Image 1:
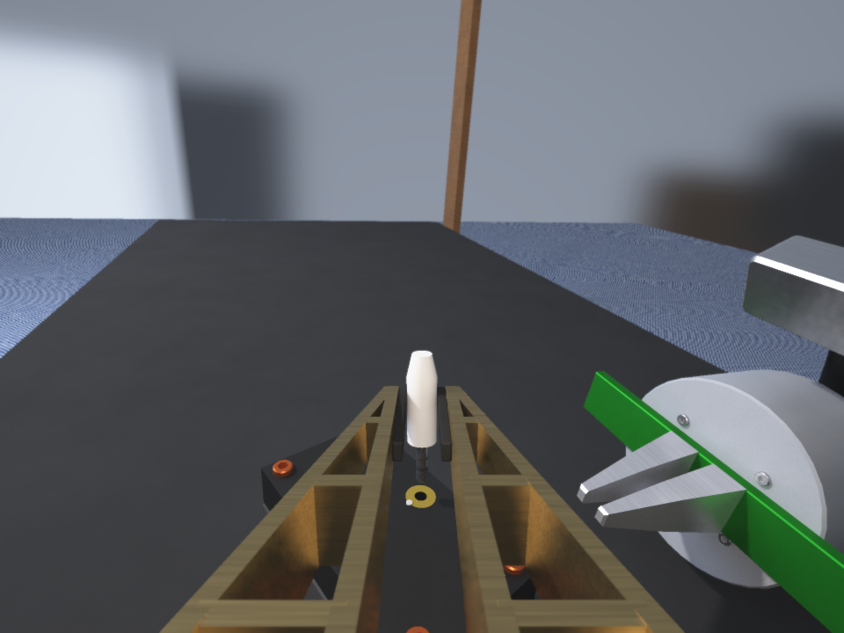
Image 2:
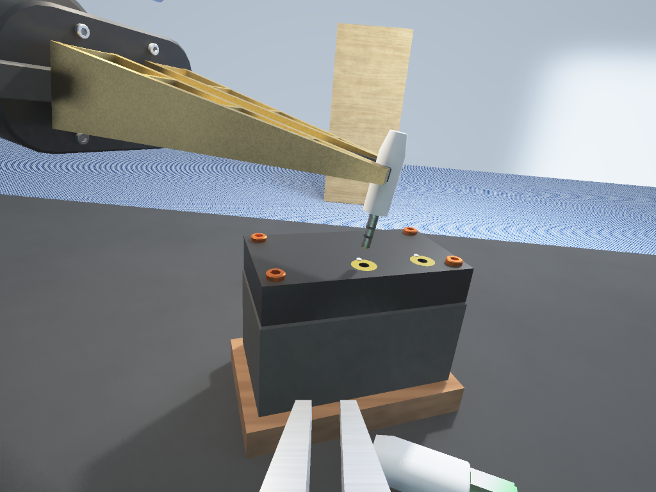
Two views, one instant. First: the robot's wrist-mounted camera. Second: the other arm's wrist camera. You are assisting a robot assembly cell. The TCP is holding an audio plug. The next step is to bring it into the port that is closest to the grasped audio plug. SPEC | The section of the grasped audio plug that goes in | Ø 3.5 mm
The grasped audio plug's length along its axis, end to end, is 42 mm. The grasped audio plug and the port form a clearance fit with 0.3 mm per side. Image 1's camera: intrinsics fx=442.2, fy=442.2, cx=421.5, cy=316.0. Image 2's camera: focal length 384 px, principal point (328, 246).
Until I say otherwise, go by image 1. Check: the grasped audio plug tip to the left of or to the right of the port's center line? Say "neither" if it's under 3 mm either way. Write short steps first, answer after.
Lower end at (422, 480), port at (420, 496)
Gap along the axis ≈ 7.1 mm
Pushed straight in, it lands at (420, 497)
Its miss has a component of 0.0 px to the left
Scale that way ≈ 3.1 px/mm
Offset = 0.0 / 3.1 = 0.0 mm
Answer: neither
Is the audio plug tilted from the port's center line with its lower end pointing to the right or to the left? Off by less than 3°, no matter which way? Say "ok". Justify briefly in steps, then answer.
Lower end at (422, 480)
30 mm back along its center line: (422, 391)
If it were straight, that would be at (428, 398)
The difference has a component of 7.2 px to the left
At about 3.38 px/mm, that's 7.2 / 3.38 = 2.1 mm
Its top leans asin(2.1 / 30) = 4° that way, so its lower end points to the right
Answer: right
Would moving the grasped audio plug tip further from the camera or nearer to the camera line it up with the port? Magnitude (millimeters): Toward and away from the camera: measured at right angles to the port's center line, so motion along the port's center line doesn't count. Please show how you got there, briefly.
Image 1: lower end at (422, 480), port at (420, 496)
Image 2: lower end at (364, 247), port at (364, 265)
Let g be the gap along the axis, d the offset away from image 1's camera, and s the offset to the right in image 1
s ≈ 0.0 mm
In image 1 it looks 4.7 mm out along the axis: 0.72 g + 0.69 d = 4.7
In image 2 it looks 6.5 mm out along the axis: 0.91 g - 0.12 d - 0.4 s = 6.5
Solving: g = 7.1 mm, d = -0.6 mm
Answer: 0.6 mm further
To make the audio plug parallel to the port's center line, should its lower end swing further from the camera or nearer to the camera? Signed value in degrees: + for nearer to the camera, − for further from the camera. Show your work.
Lower end at (422, 480)
30 mm back along its center line: (422, 391)
If it were straight, that would be at (428, 398)
The difference has a component of 7.3 px further from the camera
At about 1.79 px/mm, that's 7.3 / 1.79 = 4.1 mm
Its top leans asin(4.1 / 30) = 8° that way, so its lower end points nearer to the camera
Answer: -8
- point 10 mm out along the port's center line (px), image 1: (422, 471)
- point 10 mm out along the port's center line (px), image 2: (367, 240)
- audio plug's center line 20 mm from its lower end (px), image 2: (380, 195)
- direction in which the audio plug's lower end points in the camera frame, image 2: [-0.23, 0.90, 0.36]
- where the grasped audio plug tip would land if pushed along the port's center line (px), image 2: (362, 264)
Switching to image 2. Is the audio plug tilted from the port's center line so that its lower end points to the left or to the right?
left
